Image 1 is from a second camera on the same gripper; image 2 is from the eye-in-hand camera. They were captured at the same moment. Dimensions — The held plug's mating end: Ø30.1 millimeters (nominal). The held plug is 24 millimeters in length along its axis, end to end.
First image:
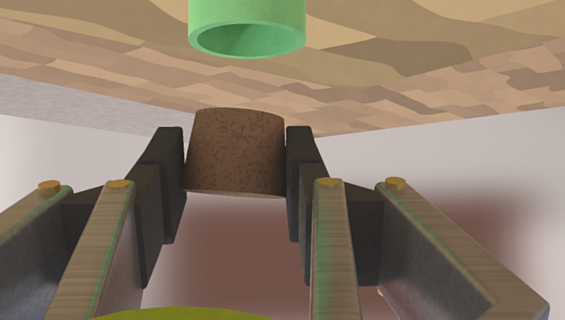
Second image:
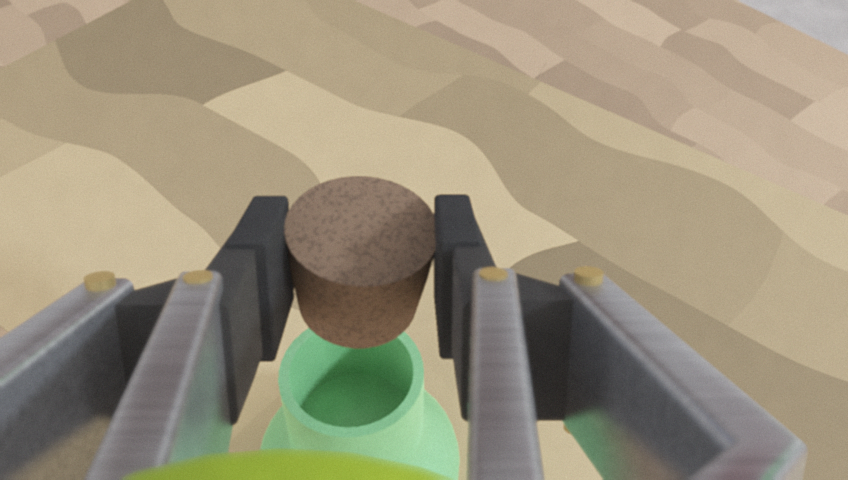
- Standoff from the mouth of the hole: 22.2 mm
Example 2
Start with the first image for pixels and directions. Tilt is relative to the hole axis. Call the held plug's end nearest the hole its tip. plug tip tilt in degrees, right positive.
5
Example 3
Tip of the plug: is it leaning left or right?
Right.
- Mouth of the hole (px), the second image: (351, 372)
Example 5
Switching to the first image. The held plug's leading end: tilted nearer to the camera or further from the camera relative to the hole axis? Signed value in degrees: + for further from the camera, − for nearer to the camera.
-1
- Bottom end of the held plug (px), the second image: (358, 300)
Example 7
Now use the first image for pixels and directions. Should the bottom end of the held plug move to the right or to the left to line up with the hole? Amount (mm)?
Right, 2.3 mm
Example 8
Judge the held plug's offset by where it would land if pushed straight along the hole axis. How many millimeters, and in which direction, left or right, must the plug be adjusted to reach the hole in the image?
2.3 mm, right
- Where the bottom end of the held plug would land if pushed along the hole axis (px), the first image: (240, 46)
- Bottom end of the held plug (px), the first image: (240, 116)
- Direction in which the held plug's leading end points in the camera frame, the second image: [-0.10, 0.68, 0.72]
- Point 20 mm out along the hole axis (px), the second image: (346, 322)
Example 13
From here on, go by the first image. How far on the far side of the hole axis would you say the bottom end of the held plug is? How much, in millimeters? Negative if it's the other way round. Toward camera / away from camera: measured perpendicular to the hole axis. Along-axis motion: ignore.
4.8
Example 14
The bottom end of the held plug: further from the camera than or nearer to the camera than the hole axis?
Further
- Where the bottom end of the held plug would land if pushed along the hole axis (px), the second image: (362, 355)
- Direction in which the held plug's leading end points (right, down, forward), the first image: [0.07, -0.99, 0.11]
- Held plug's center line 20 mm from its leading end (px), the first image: (234, 181)
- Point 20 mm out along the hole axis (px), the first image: (247, 106)
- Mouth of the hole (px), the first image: (247, 41)
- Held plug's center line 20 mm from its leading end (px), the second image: (361, 240)
